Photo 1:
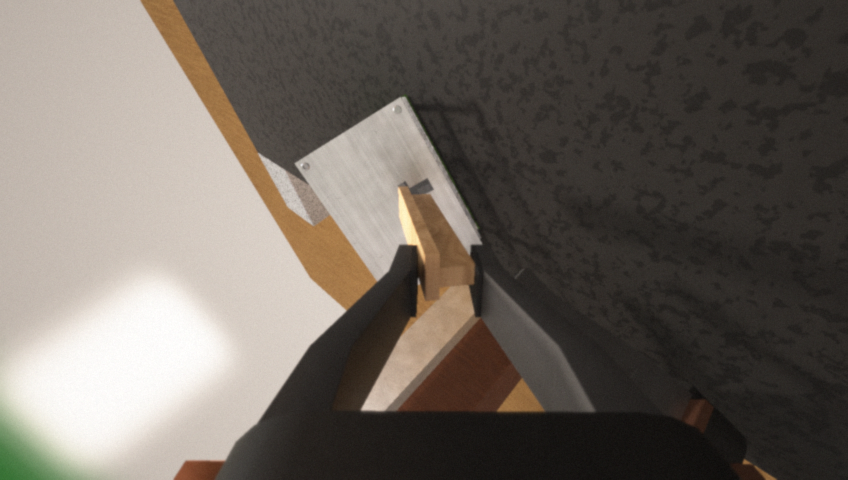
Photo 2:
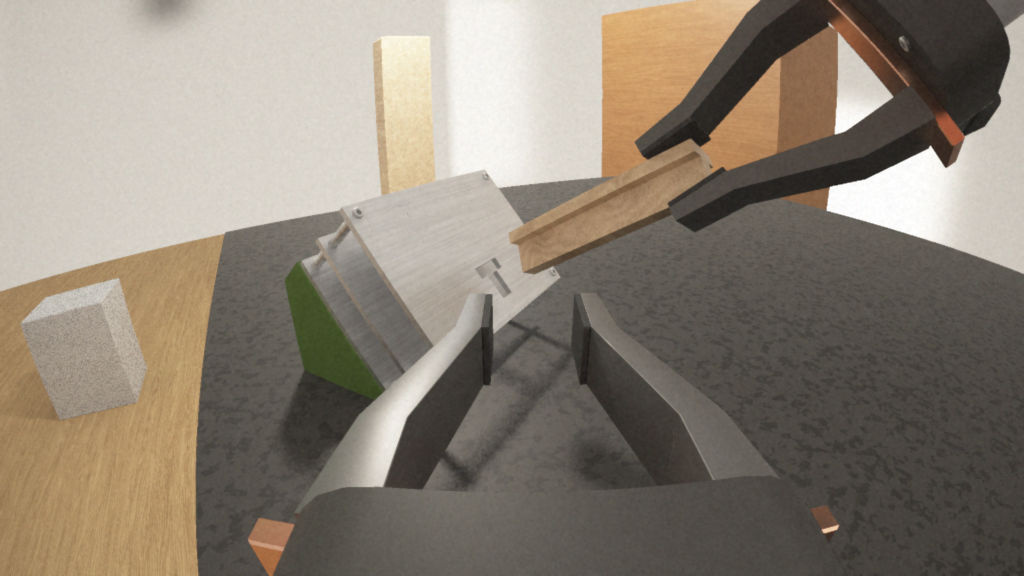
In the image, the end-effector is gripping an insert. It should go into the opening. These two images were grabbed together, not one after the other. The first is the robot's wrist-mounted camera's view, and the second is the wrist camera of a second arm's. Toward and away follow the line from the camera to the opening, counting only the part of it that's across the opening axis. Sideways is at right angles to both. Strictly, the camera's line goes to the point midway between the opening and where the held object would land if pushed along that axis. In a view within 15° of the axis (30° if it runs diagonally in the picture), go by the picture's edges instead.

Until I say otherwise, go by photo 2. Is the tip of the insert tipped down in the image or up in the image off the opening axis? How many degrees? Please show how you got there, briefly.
Tip at (525,254)
50 mm back along its center line: (608,215)
If it were straight, that would be at (604,198)
The difference has a component of 15.9 px down in the image
At about 2.29 px/mm, that's 15.9 / 2.29 = 6.9 mm
Its rear end leans asin(6.9 / 50) = 8° that way, so its tip points up in the image
Final answer: Up, 8 degrees
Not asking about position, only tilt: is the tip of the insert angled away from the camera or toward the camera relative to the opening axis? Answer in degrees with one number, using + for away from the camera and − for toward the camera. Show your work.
Tip at (525,254)
50 mm back along its center line: (608,215)
If it were straight, that would be at (604,198)
The difference has a component of 4.2 px toward the camera
At about 0.75 px/mm, that's 4.2 / 0.75 = 5.6 mm
Its rear end leans asin(5.6 / 50) = 6° that way, so its tip points away from the camera
Final answer: 6
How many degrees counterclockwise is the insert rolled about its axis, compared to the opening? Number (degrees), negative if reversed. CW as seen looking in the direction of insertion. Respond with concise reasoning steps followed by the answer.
Across its tip, its midline runs from (522,236) to (528,273)
Matched to the opening, that would run from (515,237) to (534,272)
So it's rolled about 29° clockwise
Final answer: -29
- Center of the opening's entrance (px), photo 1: (417,191)
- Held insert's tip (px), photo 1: (414,201)
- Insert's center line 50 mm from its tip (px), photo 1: (428,230)
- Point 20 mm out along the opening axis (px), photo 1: (416,198)
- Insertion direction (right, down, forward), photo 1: [0.01, -0.38, 0.93]
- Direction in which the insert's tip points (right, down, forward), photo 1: [-0.16, -0.39, 0.90]
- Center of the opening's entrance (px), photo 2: (496,279)
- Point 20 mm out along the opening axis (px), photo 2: (523,260)
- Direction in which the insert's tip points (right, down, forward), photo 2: [-0.70, 0.30, 0.65]
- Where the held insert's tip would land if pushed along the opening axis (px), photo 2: (494,276)
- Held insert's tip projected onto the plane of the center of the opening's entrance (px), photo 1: (415,192)
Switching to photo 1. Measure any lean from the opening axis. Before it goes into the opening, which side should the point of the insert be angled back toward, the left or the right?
It should be angled back toward the right.
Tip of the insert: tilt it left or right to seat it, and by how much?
Right by 10°
